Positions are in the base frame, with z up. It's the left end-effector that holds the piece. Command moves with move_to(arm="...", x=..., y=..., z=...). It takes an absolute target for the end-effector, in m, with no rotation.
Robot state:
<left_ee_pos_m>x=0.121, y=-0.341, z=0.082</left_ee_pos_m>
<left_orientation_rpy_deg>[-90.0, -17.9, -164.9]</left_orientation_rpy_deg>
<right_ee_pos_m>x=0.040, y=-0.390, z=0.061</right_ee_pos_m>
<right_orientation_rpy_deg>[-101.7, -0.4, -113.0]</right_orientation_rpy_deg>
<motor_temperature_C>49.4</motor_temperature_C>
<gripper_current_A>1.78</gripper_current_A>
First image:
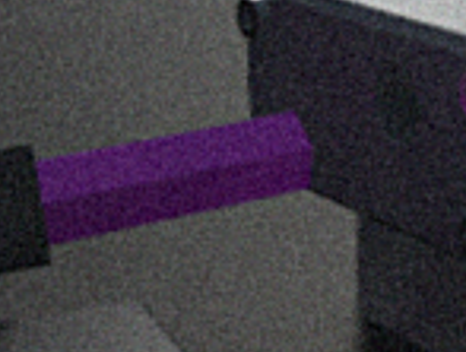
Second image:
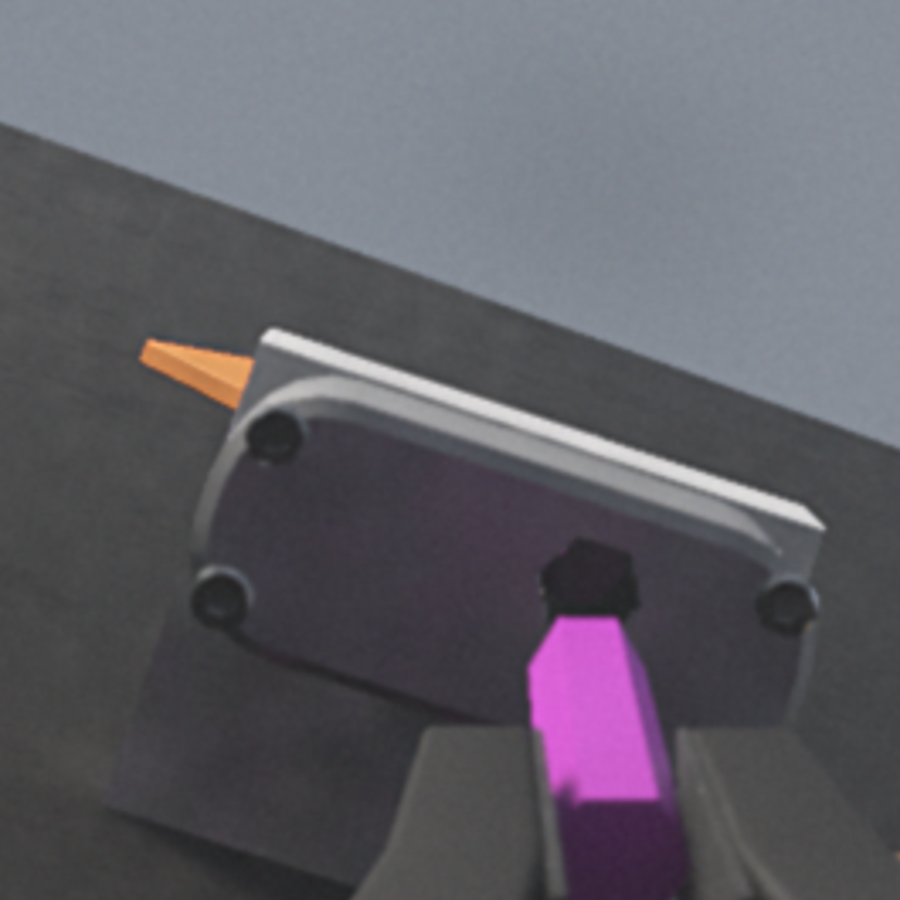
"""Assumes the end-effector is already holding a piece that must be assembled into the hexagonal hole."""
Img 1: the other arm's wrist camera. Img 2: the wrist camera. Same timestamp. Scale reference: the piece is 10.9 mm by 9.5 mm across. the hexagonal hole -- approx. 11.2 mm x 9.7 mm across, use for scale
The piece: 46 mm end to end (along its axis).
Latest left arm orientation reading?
[-90.0, -17.9, -164.9]
